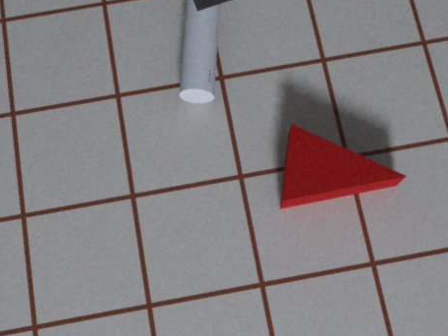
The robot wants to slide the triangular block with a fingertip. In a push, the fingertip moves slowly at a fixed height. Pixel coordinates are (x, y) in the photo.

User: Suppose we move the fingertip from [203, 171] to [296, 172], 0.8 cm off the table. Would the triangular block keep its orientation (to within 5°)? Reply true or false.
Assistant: true
